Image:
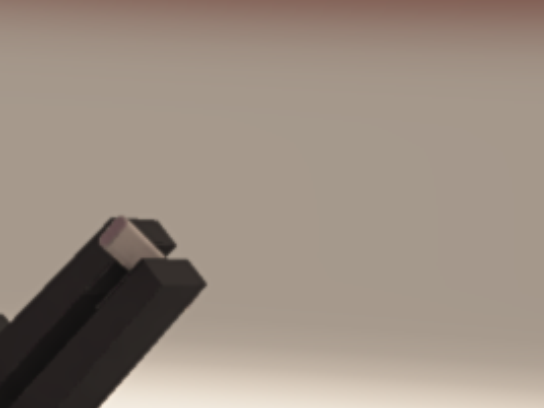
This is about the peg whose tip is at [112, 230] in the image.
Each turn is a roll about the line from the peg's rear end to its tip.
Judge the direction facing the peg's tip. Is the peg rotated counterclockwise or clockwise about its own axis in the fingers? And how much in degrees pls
counterclockwise, 12 deg
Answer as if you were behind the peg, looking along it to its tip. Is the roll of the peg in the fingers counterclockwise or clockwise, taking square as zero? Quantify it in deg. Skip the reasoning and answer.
clockwise, 12 deg
